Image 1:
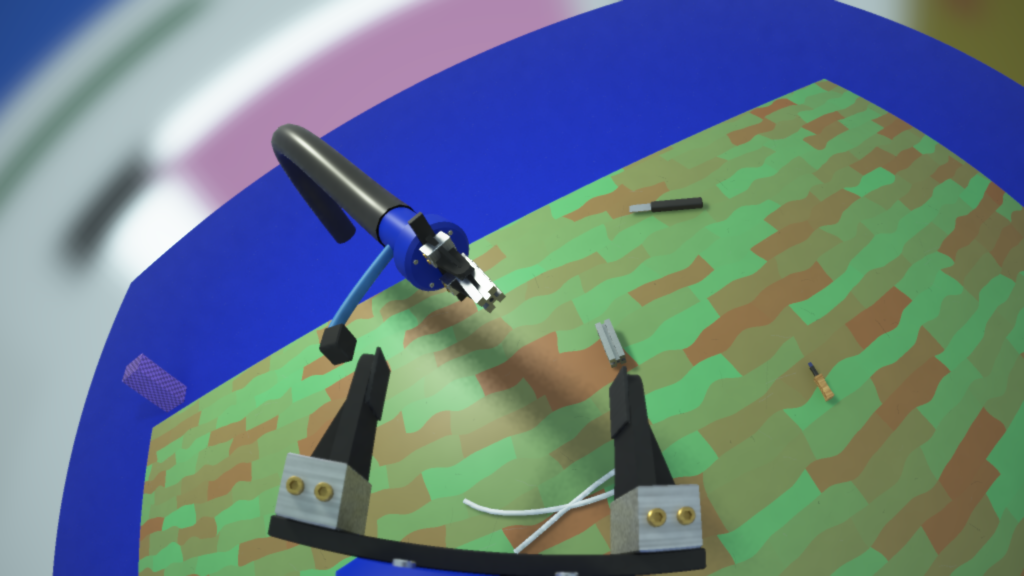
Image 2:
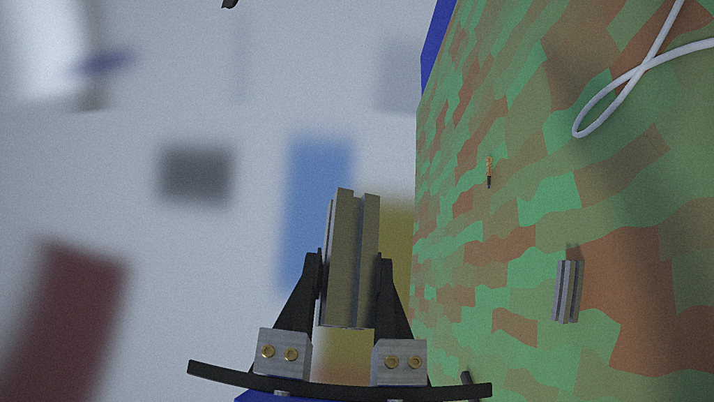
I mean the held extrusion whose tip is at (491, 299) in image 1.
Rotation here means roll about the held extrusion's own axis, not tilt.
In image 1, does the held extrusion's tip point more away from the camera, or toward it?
Toward
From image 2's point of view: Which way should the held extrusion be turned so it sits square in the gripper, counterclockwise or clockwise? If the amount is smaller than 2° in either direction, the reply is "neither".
Counterclockwise
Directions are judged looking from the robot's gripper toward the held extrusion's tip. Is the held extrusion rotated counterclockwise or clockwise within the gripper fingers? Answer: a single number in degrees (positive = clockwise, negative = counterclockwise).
15
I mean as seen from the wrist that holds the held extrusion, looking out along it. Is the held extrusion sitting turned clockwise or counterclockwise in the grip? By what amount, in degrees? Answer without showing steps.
15° clockwise
